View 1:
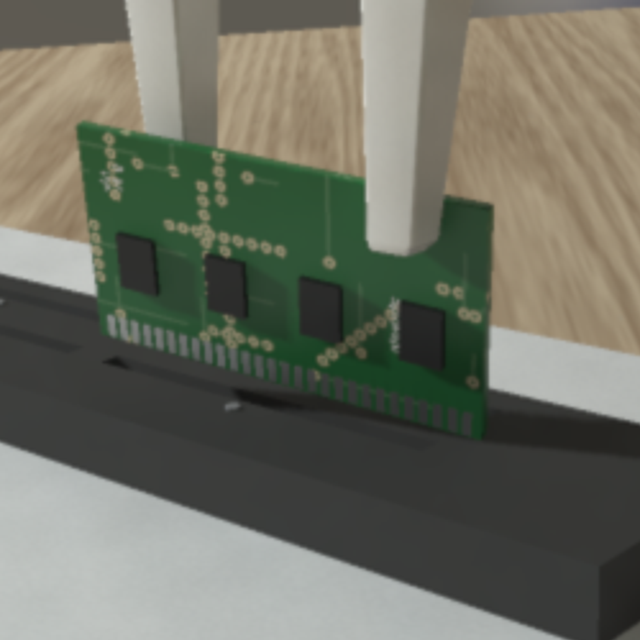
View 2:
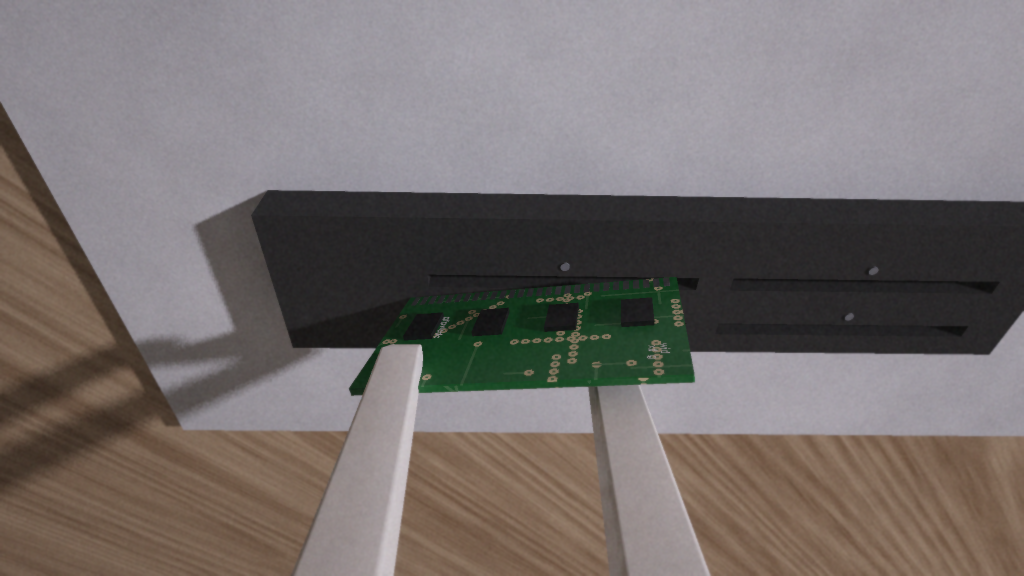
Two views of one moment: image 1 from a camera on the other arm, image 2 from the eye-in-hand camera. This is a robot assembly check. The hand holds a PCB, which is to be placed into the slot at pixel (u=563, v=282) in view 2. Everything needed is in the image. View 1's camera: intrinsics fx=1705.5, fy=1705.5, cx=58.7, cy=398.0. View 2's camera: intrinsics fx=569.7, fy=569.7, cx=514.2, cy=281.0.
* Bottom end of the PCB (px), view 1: (282, 381)
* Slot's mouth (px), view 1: (255, 398)
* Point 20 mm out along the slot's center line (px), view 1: (247, 260)
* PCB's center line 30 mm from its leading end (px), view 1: (271, 186)
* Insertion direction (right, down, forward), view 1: [0.09, 0.94, 0.34]
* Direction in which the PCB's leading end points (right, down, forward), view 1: [0.12, 0.81, 0.57]
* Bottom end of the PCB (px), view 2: (537, 290)
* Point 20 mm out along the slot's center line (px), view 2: (570, 347)
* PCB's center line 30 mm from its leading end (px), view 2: (513, 373)
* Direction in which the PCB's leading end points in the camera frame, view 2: [0.17, -0.45, 0.88]
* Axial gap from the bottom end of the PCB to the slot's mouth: 4.0 mm
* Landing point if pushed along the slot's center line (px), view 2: (536, 279)
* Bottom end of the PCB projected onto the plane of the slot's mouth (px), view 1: (283, 409)
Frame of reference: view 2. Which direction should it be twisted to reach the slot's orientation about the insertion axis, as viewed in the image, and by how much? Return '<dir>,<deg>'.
clockwise,12
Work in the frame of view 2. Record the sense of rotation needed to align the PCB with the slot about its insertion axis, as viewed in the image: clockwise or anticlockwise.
clockwise
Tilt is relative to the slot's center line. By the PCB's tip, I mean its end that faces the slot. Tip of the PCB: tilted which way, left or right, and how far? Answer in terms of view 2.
9° to the right
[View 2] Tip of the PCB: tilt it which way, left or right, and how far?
9° to the left
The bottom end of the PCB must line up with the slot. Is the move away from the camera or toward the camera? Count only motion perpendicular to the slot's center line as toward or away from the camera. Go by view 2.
Away
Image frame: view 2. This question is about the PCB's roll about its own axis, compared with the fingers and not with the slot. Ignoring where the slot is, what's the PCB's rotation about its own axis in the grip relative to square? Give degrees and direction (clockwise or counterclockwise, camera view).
11° counterclockwise
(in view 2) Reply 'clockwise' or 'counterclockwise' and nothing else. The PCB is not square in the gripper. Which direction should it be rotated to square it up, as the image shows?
clockwise
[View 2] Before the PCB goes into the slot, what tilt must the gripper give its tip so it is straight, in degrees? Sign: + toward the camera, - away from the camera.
+12°
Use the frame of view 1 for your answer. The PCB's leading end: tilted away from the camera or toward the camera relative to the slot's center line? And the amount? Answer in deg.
Away, 15 degrees
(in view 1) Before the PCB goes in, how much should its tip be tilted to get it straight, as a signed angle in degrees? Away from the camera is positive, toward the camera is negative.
-15°
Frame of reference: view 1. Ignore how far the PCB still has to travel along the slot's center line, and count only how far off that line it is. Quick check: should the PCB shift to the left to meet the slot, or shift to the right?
It should shift to the left.
